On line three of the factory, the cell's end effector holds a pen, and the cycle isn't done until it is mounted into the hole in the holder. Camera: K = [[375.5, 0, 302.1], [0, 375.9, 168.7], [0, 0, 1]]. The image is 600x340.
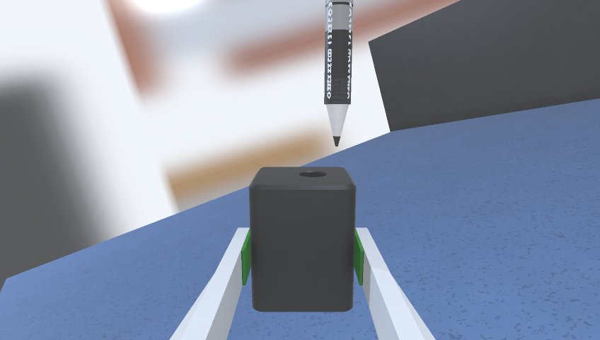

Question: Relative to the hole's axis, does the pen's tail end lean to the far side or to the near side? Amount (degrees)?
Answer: 3° to the far side
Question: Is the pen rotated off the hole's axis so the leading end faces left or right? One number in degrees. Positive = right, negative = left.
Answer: 0
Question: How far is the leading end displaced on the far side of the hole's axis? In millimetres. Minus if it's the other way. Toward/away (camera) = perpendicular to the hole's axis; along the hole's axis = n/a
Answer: -4
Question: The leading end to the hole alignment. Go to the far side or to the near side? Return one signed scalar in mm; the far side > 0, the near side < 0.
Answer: 4
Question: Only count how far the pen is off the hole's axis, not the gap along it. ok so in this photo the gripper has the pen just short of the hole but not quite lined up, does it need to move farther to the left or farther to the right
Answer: farther to the left
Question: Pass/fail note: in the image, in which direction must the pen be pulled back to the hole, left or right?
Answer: Left
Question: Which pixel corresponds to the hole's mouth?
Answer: (313, 173)
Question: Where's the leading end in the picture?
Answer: (336, 146)
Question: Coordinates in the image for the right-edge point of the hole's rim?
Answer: (326, 174)
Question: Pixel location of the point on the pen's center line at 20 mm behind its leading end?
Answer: (337, 82)
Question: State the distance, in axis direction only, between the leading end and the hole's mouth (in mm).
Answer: 10
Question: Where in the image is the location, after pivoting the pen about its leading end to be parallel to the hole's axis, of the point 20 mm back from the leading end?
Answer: (337, 82)
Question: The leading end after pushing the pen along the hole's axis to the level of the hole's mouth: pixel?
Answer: (336, 176)
